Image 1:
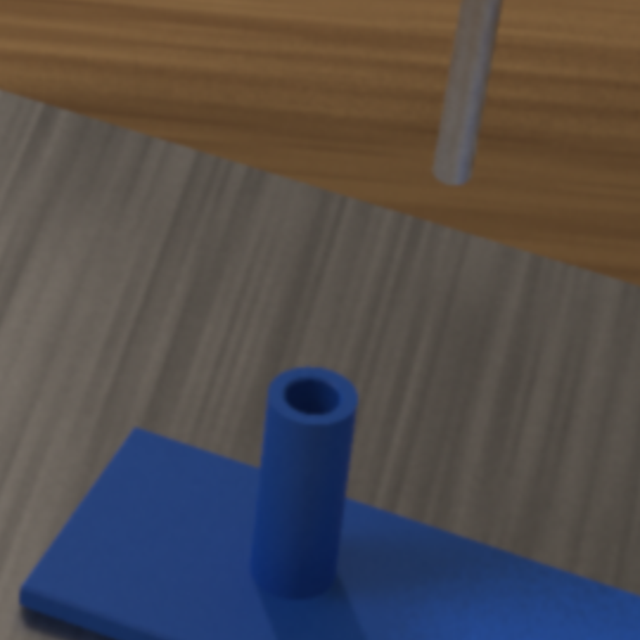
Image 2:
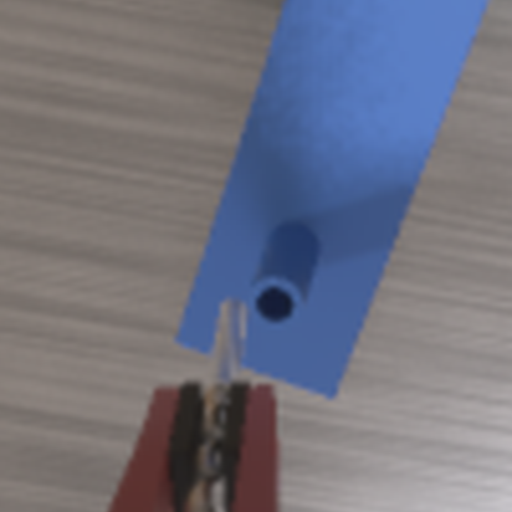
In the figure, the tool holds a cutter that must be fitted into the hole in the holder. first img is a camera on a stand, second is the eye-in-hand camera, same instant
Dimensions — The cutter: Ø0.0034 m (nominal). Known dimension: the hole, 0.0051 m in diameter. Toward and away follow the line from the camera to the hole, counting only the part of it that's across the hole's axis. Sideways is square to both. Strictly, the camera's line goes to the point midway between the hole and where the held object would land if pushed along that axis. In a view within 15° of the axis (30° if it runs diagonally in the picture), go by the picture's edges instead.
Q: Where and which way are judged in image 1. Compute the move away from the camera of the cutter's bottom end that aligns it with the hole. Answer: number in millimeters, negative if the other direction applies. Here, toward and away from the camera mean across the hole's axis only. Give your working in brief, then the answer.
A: Image 1: leading end at (451, 174), hole at (312, 395)
Image 2: leading end at (234, 310), hole at (275, 304)
Let g be the gap along the axis, d the offset away from image 1's camera, and s the offset to the right in image 1
s ≈ 9.7 mm
In image 1 it looks 20.4 mm out along the axis: 0.77 g + 0.64 d - 0.01 s = 20.4
In image 2 it looks -4.6 mm across the axis (right is positive): -0.97 d - 0.26 s = -4.6
Solving: g = 24.8 mm, d = 2.1 mm
Final answer: -2.1
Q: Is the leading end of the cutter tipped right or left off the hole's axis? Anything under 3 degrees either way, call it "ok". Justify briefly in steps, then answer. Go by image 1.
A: Leading end at (451, 174)
10 mm back along its center line: (467, 86)
If it were straight, that would be at (465, 80)
The difference has a component of 2.6 px right
At about 11.85 px/mm, that's 2.6 / 11.85 = 0.2 mm
Its rear end leans asin(0.2 / 10) = 1° that way, so its leading end points left
Final answer: ok
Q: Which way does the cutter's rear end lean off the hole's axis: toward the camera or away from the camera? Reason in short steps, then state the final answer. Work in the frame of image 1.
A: Leading end at (451, 174)
10 mm back along its center line: (467, 86)
If it were straight, that would be at (465, 80)
The difference has a component of 5.5 px toward the camera
At about 6.8 px/mm, that's 5.5 / 6.8 = 0.8 mm
Its rear end leans asin(0.8 / 10) = 5° that way, so its leading end points away from the camera
Final answer: Toward
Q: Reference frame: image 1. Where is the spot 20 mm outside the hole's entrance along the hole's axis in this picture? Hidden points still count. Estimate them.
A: (333, 221)
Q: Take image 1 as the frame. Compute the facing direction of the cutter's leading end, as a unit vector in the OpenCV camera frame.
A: [-0.02, 0.69, 0.73]
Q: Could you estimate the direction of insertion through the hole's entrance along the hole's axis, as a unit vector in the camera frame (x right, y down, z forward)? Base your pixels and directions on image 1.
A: [-0.01, 0.74, 0.67]
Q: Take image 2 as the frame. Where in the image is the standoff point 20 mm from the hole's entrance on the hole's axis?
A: (256, 365)
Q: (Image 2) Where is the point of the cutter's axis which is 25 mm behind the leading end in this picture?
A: (220, 396)
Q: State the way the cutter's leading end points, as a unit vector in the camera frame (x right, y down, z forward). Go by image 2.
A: [-0.05, -0.51, 0.86]
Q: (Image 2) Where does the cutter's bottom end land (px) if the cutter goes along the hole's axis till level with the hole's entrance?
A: (260, 237)
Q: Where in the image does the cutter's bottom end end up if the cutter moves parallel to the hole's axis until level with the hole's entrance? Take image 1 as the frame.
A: (421, 393)
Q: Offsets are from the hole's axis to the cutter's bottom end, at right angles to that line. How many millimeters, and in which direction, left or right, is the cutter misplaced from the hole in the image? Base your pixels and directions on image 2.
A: 4.8 mm, left
